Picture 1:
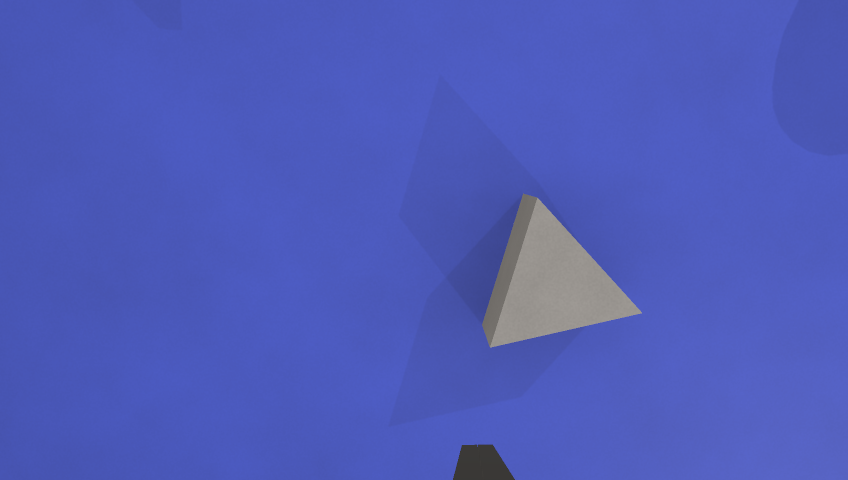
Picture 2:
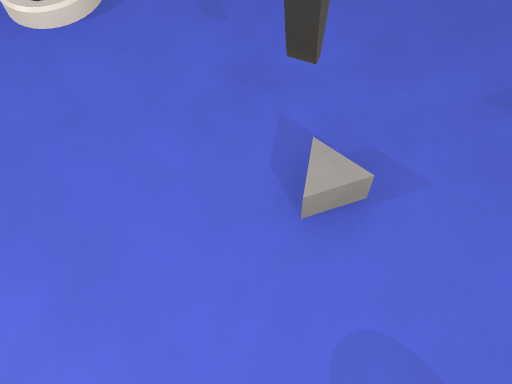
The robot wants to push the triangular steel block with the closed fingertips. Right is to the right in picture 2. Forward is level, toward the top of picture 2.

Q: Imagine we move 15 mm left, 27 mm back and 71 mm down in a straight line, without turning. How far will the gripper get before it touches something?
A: All the way
